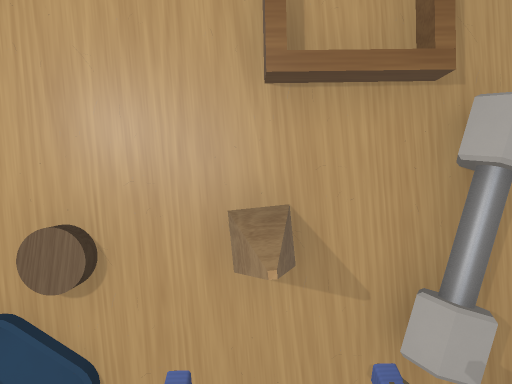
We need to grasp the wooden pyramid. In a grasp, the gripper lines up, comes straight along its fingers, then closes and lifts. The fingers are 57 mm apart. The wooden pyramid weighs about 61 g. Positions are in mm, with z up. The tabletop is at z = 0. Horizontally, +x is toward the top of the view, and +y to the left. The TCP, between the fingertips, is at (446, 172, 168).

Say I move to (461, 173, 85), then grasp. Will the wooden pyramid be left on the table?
No.

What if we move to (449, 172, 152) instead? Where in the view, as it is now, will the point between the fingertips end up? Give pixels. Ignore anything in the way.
(277, 344)
